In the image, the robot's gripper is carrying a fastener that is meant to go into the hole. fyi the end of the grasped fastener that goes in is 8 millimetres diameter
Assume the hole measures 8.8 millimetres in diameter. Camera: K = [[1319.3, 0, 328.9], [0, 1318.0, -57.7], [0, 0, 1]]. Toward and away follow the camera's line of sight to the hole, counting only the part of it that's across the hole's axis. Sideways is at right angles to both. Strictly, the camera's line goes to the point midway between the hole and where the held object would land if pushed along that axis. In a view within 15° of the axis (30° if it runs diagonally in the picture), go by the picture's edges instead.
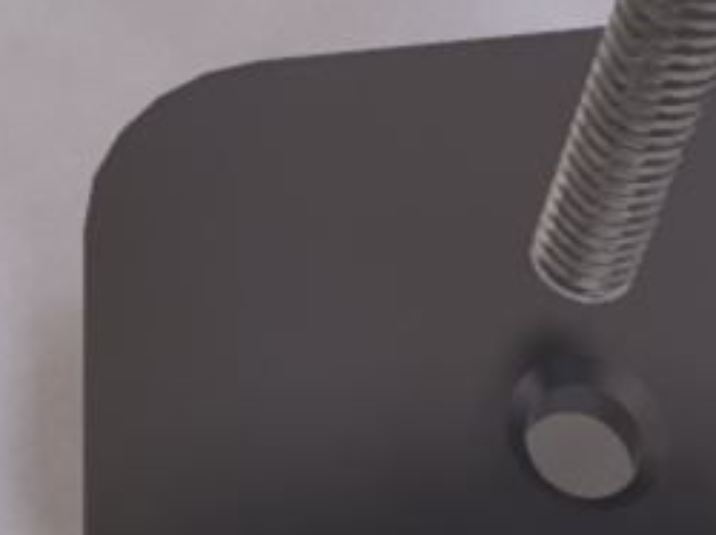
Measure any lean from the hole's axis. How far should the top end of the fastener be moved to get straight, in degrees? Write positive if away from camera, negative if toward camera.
-9°
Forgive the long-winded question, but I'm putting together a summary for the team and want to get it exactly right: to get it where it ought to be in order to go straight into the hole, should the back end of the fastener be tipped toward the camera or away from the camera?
Toward
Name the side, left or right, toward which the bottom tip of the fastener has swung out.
left
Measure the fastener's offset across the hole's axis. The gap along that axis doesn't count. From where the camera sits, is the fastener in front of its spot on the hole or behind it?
behind
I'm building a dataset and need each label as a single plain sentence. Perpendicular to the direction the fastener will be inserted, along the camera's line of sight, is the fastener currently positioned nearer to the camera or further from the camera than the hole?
It is positioned further from the camera.
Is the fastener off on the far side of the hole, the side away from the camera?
Yes
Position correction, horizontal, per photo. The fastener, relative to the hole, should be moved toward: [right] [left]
Right
